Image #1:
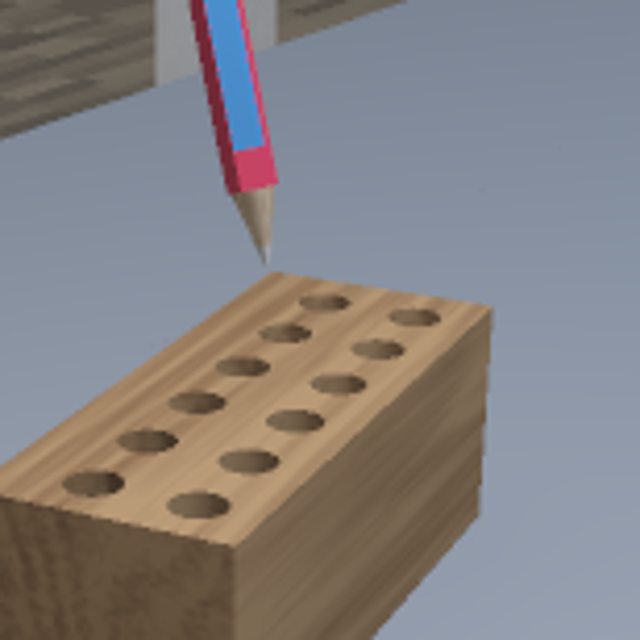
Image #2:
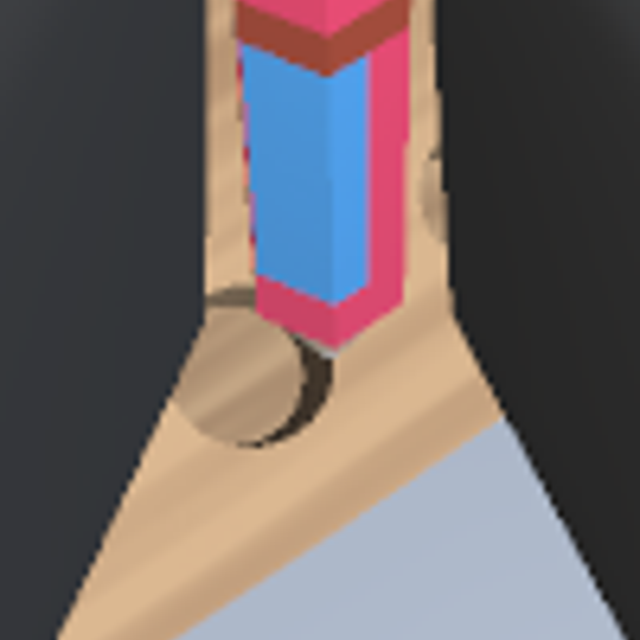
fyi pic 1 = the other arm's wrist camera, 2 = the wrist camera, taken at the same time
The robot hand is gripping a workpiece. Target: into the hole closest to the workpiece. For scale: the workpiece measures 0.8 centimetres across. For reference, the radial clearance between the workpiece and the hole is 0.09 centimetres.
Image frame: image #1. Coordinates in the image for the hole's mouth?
(249, 461)
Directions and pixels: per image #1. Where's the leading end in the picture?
(267, 264)
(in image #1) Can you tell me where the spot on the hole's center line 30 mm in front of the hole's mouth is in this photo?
(251, 281)
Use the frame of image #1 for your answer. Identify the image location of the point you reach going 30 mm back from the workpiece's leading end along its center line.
(228, 67)
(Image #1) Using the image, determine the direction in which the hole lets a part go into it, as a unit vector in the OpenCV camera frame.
[0.01, 0.88, 0.47]
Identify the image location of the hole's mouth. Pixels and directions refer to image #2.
(249, 365)
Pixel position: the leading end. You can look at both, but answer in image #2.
(329, 351)
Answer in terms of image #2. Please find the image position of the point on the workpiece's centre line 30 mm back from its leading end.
(322, 124)
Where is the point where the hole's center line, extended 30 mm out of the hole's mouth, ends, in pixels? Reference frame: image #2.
(269, 354)
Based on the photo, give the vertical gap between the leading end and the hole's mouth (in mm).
32.2 mm
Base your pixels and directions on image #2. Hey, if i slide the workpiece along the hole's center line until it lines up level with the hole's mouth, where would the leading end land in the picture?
(299, 364)
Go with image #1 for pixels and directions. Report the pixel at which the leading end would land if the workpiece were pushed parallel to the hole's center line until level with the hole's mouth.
(264, 457)
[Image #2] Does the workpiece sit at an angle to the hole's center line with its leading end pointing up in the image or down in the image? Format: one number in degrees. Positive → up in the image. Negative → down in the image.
-18.3
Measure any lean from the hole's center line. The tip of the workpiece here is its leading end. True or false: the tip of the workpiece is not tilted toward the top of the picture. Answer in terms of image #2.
True
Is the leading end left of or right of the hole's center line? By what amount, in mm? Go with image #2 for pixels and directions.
right, 2.9 mm
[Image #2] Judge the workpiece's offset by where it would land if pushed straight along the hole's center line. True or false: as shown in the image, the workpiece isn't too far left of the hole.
True
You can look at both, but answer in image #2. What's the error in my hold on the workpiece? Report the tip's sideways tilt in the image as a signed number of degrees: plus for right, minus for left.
3.6°
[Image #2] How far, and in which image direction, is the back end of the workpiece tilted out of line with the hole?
3.6° to the left
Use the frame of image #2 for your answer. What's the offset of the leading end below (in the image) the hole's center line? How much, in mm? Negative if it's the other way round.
-0.1
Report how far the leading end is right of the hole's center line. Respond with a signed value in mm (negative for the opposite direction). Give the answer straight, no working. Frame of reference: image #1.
2.5
